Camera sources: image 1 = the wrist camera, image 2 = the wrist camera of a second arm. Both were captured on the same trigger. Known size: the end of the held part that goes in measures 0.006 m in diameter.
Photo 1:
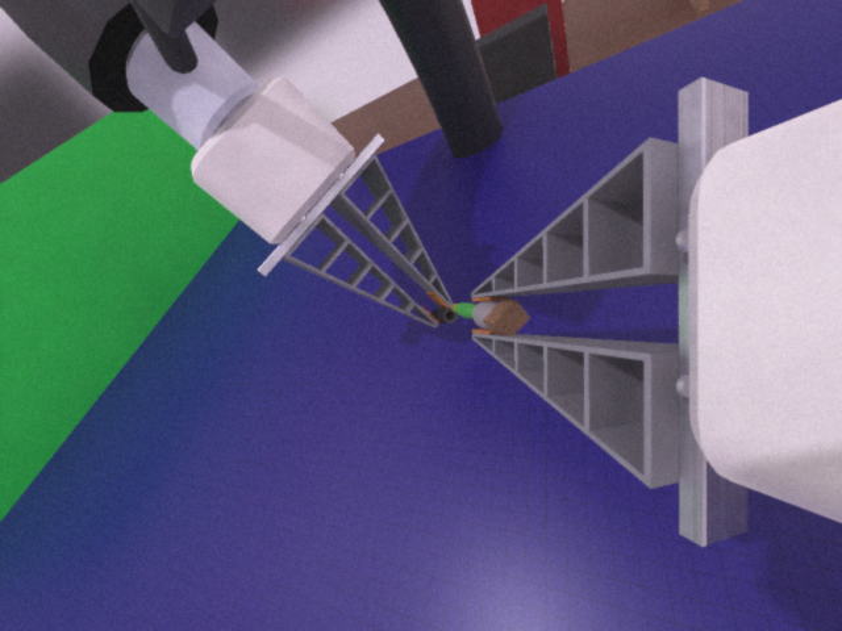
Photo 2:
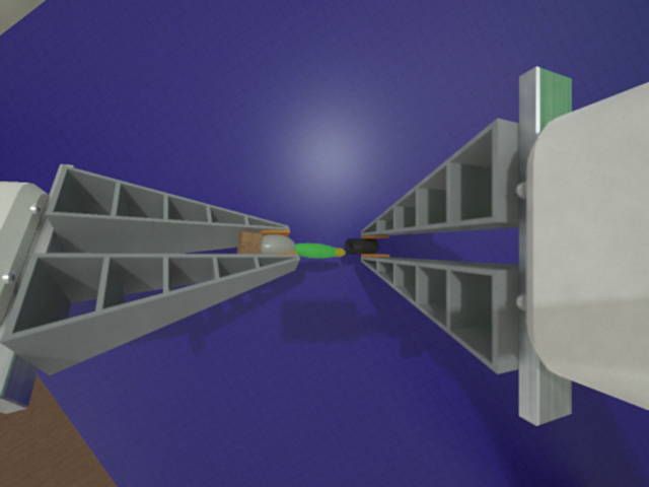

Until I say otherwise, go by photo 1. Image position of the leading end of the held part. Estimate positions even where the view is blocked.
[454, 307]

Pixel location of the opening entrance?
[450, 315]

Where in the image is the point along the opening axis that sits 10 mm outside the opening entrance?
[456, 315]

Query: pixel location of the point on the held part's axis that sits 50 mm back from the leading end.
[491, 315]

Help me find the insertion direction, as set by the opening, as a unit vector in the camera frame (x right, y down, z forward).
[-0.28, -0.01, 0.96]

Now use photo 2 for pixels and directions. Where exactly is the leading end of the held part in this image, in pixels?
[344, 252]

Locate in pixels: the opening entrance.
[349, 246]

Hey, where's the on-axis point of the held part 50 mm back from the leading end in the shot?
[273, 247]

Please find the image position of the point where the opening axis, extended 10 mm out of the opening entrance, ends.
[337, 246]

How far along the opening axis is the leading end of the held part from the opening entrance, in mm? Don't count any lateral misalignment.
6.9 mm

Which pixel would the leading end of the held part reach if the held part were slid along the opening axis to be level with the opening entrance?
[352, 252]

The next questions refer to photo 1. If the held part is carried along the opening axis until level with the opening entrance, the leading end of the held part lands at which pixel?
[450, 307]

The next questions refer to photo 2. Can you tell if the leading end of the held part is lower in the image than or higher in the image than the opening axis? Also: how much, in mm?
Lower, 4.3 mm

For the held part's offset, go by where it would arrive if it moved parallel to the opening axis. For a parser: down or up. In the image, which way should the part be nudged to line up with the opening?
up
